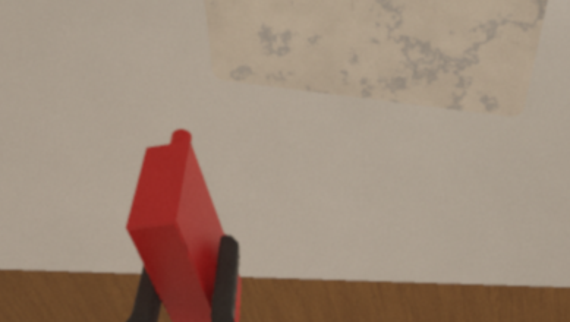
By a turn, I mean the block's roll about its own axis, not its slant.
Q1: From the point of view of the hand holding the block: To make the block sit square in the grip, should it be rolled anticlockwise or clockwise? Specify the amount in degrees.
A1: Clockwise, 10.5°
